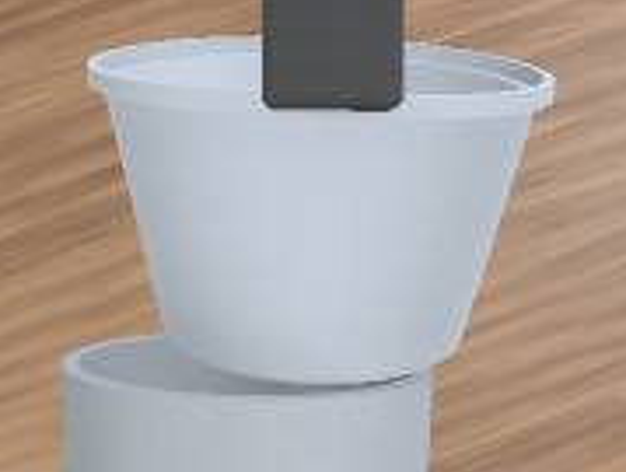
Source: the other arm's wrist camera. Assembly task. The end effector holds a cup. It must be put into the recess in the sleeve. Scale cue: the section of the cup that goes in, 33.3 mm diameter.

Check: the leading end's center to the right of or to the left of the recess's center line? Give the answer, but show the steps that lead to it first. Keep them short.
Leading end at (312, 322), recess at (247, 359)
Gap along the axis ≈ 4.8 mm
Pushed straight in, it lands at (311, 363)
Its miss has a component of 64.0 px to the right
Scale that way ≈ 8.79 px/mm
Offset = 64.0 / 8.79 = 7.3 mm
Answer: right
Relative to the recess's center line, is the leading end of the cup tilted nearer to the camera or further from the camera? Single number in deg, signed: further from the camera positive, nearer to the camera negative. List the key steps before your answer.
If it were straight, the cup would be seen about 82° from end-on
It's seen about 69° from end-on
Its tail end leans 82 - 69 = 13° nearer to the camera, so its leading end points further from the camera
Answer: 13
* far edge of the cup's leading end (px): (309, 274)
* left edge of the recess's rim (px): (81, 357)
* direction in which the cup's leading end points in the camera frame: [-0.01, 0.87, 0.49]
